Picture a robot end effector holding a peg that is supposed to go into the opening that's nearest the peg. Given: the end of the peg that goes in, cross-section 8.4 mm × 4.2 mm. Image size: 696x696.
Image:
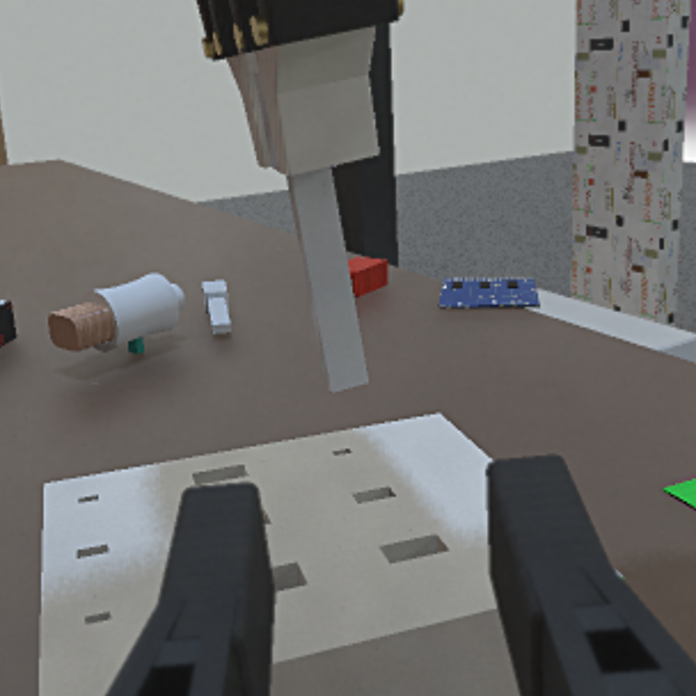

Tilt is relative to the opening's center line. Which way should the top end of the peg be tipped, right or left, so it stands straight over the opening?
It should be tipped right.

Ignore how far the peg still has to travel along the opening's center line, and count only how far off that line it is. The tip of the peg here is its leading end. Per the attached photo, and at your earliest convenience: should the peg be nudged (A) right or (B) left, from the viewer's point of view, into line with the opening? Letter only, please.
A

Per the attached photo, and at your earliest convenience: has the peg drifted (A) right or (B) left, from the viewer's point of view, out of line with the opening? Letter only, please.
B
